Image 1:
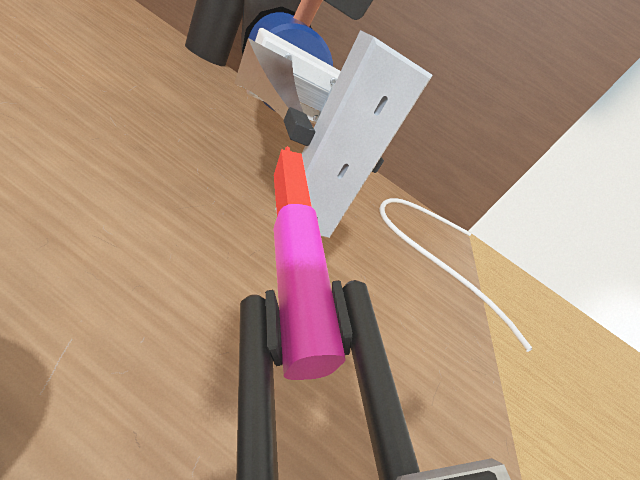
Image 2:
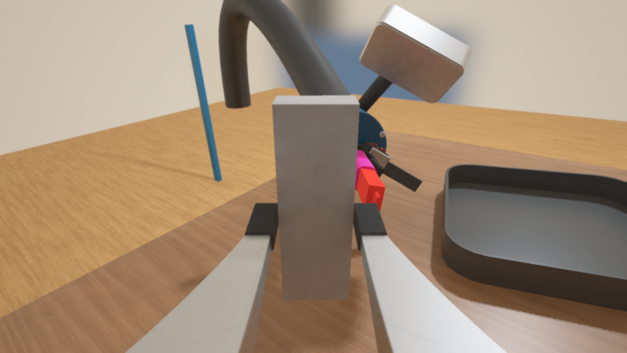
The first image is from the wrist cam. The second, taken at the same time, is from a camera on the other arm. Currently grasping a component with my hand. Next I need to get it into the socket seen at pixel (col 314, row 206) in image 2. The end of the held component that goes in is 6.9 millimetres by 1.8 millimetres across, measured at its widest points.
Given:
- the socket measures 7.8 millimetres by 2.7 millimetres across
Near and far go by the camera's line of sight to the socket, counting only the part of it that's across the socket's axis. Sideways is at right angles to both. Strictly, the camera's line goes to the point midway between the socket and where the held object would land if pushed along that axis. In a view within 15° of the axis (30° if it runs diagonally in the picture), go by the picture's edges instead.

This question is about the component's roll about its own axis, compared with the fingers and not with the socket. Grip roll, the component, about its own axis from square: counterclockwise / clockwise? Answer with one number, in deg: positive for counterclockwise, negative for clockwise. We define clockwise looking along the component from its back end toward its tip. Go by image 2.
-22

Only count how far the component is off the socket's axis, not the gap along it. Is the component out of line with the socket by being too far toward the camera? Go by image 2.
No

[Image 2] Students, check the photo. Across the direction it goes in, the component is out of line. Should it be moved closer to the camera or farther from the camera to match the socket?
Closer

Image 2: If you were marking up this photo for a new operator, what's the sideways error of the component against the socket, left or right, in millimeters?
Right, 27 mm

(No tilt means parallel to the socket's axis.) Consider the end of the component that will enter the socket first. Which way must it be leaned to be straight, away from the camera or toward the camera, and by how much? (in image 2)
Away from the camera, 9°

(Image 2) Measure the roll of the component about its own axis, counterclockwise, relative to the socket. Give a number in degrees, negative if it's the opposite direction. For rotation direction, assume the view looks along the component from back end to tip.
9
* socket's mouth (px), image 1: [343, 171]
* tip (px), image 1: [285, 153]
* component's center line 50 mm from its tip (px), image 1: [298, 252]
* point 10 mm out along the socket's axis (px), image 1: [349, 182]
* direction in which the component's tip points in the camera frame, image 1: [-0.15, -0.76, 0.64]
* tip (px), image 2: [377, 203]
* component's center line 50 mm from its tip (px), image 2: [362, 173]
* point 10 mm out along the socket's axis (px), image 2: [314, 195]
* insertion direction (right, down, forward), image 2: [-0.01, 0.42, -0.91]
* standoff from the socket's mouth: 3 mm
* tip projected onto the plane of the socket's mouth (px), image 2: [378, 207]
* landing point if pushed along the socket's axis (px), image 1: [284, 150]
